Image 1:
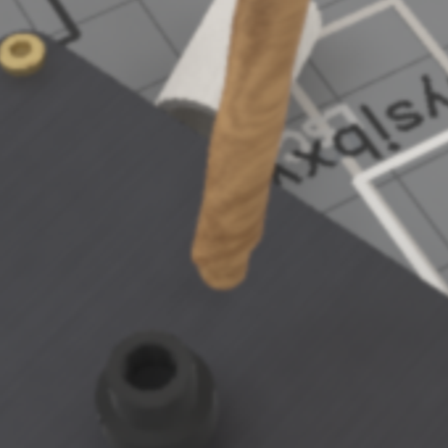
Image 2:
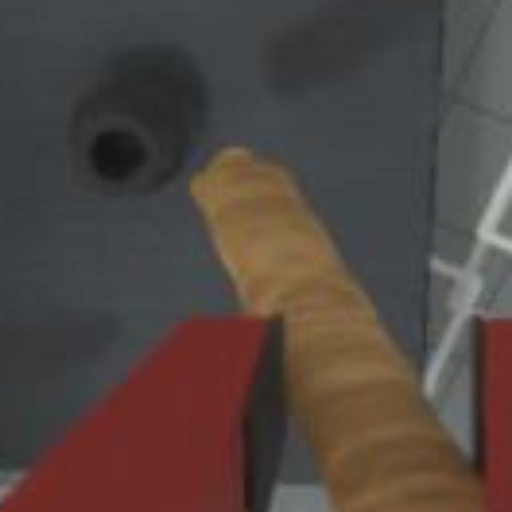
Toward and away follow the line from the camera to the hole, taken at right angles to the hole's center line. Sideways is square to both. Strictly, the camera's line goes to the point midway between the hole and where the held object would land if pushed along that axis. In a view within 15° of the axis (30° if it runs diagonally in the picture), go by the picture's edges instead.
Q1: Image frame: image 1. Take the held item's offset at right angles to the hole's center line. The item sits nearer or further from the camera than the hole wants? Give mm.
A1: Further, 9.1 mm.

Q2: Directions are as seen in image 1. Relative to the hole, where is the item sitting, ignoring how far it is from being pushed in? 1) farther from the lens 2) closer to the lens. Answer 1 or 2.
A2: 1

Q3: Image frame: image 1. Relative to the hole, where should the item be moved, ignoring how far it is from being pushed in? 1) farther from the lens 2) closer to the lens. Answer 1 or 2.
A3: 2

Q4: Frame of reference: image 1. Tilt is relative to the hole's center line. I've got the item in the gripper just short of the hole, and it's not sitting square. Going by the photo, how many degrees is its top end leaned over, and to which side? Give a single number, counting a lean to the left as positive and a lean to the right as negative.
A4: -13°

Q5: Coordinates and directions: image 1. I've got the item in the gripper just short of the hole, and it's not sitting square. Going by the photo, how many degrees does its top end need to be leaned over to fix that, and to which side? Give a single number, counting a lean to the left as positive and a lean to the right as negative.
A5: 13°

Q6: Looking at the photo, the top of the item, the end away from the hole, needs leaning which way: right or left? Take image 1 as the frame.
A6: left

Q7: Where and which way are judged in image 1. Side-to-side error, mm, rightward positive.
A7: 9.9 mm

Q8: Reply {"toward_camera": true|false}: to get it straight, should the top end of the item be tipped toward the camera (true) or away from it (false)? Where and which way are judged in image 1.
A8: {"toward_camera": true}

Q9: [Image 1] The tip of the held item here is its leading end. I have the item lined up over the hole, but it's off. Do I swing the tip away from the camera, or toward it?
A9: Away from the camera.
